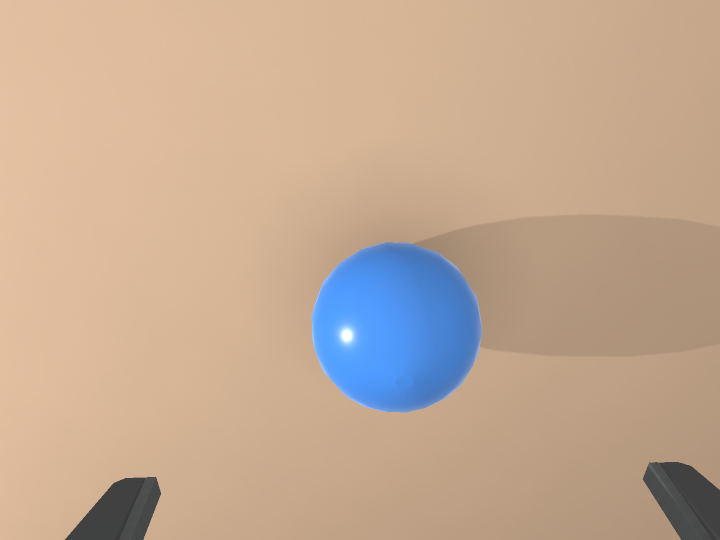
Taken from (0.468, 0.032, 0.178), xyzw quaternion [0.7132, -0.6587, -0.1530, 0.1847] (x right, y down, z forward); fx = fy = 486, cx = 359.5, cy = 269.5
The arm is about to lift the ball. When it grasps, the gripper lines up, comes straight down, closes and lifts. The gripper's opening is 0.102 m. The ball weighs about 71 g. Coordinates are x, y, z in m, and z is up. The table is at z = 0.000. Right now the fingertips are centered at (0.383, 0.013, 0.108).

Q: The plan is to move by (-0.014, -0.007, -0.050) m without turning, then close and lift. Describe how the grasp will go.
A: It slips out as the fingers close.
